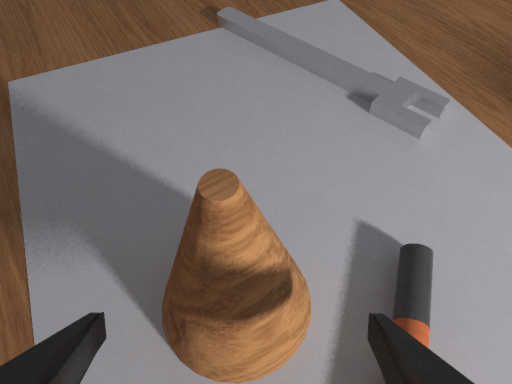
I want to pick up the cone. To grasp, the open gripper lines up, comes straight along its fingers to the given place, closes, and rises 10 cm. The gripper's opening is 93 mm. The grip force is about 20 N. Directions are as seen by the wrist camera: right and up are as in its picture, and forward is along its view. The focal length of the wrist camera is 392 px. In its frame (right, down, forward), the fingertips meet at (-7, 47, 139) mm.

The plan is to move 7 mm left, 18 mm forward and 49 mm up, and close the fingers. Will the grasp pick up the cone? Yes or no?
Yes

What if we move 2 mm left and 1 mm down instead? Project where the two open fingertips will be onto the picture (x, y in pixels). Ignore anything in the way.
(99, 327) and (361, 329)
